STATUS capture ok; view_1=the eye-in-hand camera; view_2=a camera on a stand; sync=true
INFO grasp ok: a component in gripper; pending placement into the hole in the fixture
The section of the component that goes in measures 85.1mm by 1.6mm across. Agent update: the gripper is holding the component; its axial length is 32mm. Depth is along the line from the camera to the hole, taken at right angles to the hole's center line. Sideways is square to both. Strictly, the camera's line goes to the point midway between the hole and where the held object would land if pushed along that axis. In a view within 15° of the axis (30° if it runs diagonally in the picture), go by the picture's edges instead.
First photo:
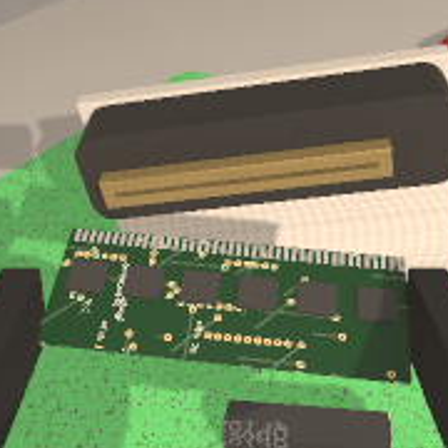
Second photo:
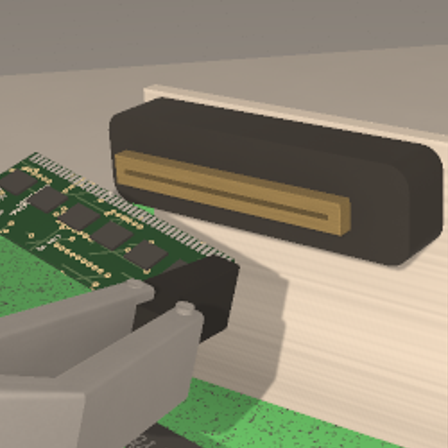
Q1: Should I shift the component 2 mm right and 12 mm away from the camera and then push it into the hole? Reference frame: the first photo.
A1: No. Tilt the component's tail end 4° right and 15° towards the camera, pivoting on its leading end. Turn it 10° counterclockwise, as seen from its tail end. Then make that move, and push it straight in.
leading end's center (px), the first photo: (234, 243)
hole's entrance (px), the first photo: (243, 180)
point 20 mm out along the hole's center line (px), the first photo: (241, 220)
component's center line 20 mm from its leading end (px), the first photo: (224, 314)
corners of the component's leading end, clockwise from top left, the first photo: (80, 228), (395, 256), (394, 259), (81, 231)
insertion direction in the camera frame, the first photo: [0.05, -0.55, 0.83]
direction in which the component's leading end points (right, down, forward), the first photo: [0.13, -0.75, 0.65]
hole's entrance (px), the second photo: (220, 193)
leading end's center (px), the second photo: (130, 204)
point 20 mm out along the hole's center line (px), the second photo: (181, 213)
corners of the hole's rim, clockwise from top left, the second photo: (128, 169), (323, 213), (323, 219), (128, 174)
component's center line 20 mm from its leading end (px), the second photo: (79, 240)
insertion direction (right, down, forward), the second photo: [0.54, -0.29, 0.79]
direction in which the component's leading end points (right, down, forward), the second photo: [0.61, -0.49, 0.62]
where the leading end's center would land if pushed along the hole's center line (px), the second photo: (220, 160)
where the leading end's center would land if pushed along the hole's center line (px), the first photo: (239, 150)
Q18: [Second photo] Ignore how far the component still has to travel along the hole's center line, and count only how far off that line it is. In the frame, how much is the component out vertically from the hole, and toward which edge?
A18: 10 mm, toward the top edge
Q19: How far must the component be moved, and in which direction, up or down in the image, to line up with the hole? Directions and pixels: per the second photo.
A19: 10 mm down
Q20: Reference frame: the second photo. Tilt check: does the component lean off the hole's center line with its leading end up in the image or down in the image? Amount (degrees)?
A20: 9° up
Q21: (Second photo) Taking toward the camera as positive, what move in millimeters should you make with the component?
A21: -7 mm
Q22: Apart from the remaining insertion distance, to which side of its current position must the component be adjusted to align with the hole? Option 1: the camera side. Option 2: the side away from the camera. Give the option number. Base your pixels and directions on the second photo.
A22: 2
